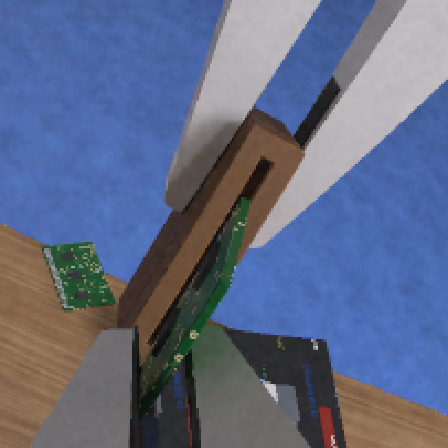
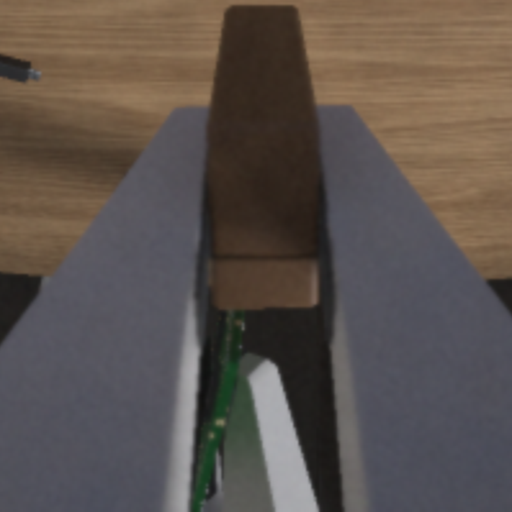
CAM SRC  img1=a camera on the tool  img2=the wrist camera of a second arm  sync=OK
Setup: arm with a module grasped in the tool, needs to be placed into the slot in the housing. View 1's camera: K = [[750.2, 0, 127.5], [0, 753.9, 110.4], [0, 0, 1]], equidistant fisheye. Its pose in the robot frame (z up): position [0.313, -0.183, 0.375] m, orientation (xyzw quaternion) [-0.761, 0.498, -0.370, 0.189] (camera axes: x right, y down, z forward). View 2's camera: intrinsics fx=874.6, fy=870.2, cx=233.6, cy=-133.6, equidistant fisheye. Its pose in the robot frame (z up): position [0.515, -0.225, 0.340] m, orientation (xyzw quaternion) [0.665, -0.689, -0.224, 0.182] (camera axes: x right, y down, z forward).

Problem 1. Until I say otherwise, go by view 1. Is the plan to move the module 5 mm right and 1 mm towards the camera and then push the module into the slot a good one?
Not yet. Tilt the module's back end 11 degrees right and 3 degrees away from the camera, pivoting on its leading end. Then make that move, and push it straight in.

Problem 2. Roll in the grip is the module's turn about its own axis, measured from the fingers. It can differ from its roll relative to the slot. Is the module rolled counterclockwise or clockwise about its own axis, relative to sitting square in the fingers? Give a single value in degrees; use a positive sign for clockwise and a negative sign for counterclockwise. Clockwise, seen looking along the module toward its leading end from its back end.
+30
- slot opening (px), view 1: [207, 258]
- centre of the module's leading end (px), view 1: [185, 299]
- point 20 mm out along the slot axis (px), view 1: [216, 306]
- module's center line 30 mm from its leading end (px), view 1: [153, 387]
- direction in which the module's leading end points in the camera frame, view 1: [0.23, -0.20, 0.95]
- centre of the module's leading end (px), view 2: [242, 269]
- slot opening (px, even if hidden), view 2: [263, 206]
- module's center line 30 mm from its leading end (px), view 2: [212, 400]
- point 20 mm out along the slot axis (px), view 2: [264, 317]
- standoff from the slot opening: 13 mm
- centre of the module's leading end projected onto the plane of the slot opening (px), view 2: [241, 194]
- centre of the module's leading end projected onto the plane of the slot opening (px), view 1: [182, 268]

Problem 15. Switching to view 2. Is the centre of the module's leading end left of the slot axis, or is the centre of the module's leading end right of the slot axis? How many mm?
left, 3 mm

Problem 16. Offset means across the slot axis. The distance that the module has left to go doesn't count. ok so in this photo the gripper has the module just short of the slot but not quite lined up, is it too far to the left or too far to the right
too far to the left
